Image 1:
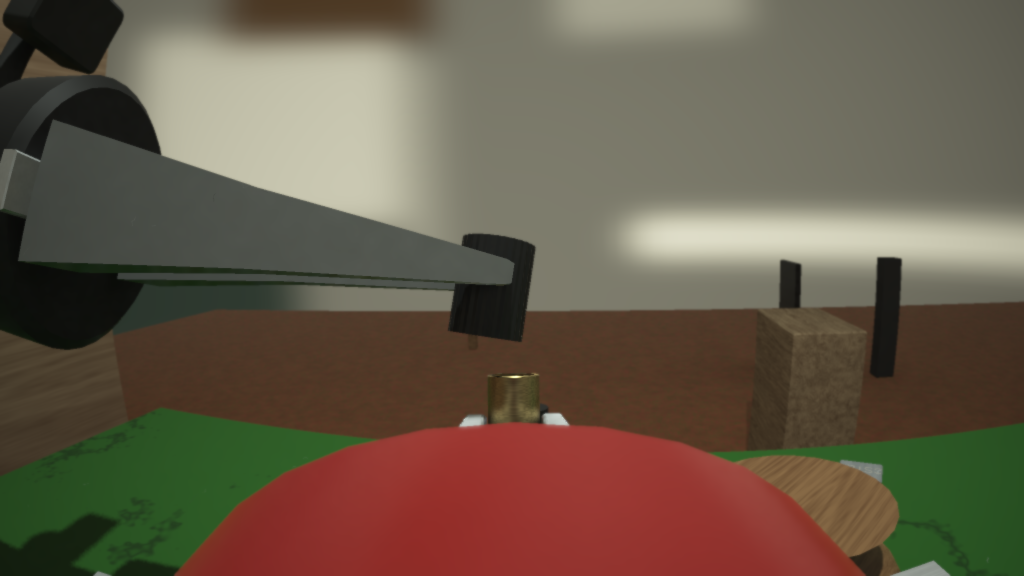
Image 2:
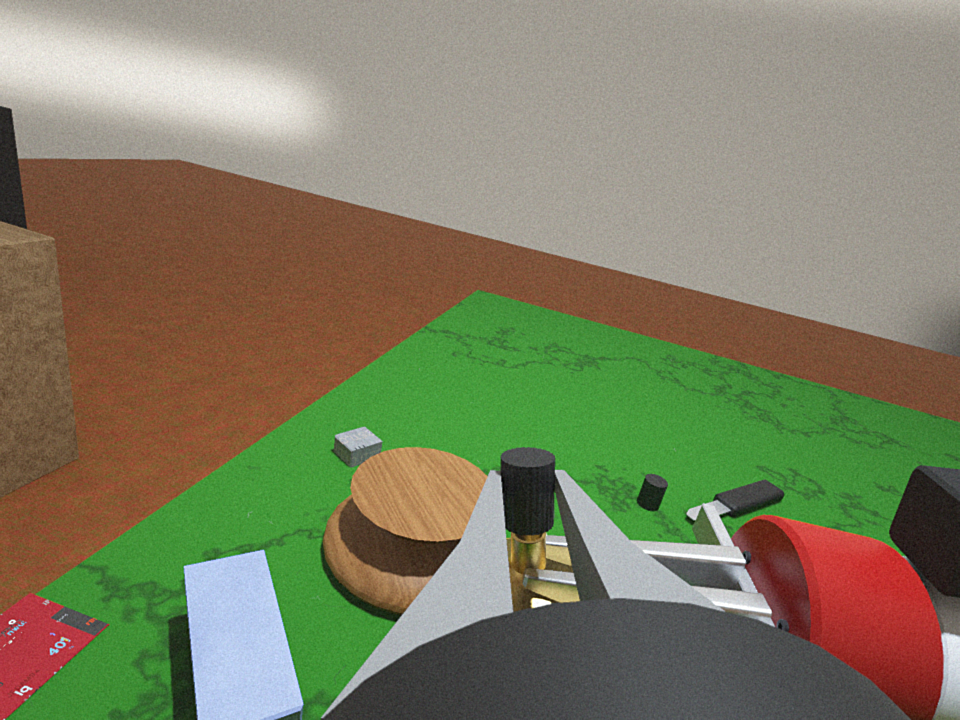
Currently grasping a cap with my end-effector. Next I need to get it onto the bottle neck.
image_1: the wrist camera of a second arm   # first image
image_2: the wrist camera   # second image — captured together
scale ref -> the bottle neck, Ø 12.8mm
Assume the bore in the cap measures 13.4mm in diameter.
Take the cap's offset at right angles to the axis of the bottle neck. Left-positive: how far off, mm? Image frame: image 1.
7 mm

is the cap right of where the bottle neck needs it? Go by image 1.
no

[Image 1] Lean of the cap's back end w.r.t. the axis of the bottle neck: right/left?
Right

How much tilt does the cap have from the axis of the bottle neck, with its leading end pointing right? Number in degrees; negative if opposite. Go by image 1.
-9
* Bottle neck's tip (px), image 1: (513, 374)
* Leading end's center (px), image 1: (484, 336)
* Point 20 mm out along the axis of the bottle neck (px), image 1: (512, 293)
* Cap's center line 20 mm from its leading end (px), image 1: (496, 257)
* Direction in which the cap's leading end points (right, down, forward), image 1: [-0.15, 0.98, -0.09]
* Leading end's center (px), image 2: (527, 522)
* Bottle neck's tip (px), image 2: (528, 531)
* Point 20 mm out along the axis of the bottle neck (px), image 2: (528, 484)
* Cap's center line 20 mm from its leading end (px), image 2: (527, 467)
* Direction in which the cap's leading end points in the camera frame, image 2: [0.01, 0.98, 0.19]
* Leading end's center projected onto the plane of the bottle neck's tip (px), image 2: (527, 544)
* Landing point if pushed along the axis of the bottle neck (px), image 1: (485, 374)
